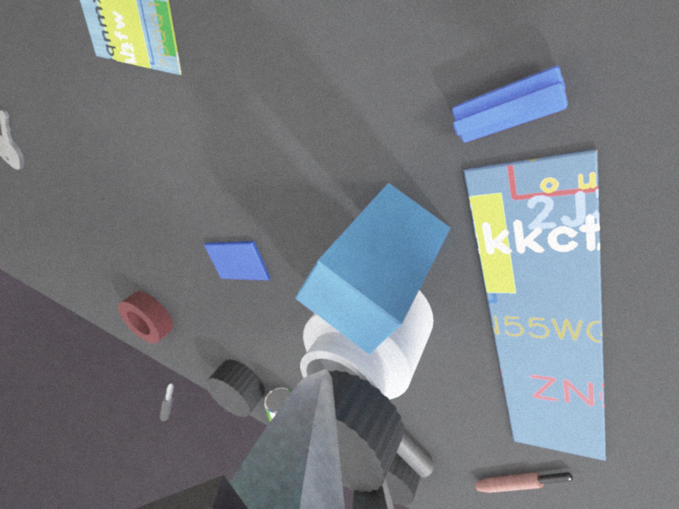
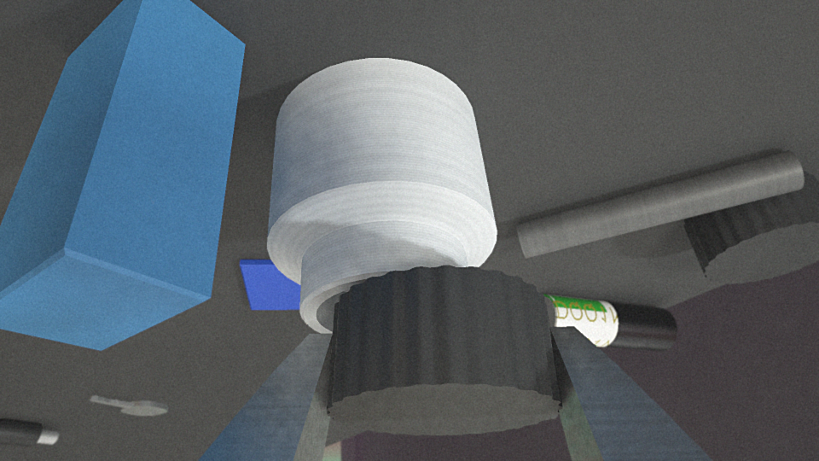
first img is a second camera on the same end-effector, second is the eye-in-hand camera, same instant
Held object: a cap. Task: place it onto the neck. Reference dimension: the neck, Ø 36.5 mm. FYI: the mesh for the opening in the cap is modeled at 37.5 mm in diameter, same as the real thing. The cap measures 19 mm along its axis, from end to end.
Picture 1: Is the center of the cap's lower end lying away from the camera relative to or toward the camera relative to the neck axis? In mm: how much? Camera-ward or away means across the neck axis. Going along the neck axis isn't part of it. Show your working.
Picture 1: leading end at [355, 410], neck at [337, 385]
Picture 2: leading end at [439, 313], neck at [387, 313]
Let g be the gap along the axis, d the offset away from picture 1's camera, and s the offset to the right in picture 1
s ≈ 11.0 mm
In picture 1 it looks 4.4 mm out along the axis: 0.86 g + 0.51 d - 0.02 s = 4.4
In picture 2 it looks 10.3 mm across the axis (right is positive): 0.74 d + 0.67 s = 10.3
Solving: g = 3.0 mm, d = 4.0 mm
Answer: away, 4.0 mm
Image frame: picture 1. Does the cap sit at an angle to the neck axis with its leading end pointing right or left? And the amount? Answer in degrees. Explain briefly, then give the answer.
Leading end at [355, 410]
10 mm back along its center line: [343, 430]
If it were straight, that would be at [344, 431]
The difference has a component of 1.4 px left
At about 2.66 px/mm, that's 1.4 / 2.66 = 0.5 mm
Its tail end leans asin(0.5 / 10) = 3° that way, so its leading end points right
Answer: right, 3 degrees
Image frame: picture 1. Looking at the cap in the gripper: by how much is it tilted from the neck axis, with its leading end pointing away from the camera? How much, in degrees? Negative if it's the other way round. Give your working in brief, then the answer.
If it were straight, the cap would be seen about 61° from end-on
It's seen about 58° from end-on
Its tail end leans 61 - 58 = 3° toward the camera, so its leading end points away from the camera
Answer: 3
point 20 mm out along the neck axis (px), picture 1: [313, 427]
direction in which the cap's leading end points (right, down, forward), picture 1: [0.48, -0.47, 0.74]
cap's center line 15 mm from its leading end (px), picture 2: [442, 389]
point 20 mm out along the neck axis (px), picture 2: [393, 411]
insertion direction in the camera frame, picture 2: [-0.08, -0.85, 0.52]
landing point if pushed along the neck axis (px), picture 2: [437, 300]
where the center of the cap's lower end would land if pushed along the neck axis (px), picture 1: [358, 404]
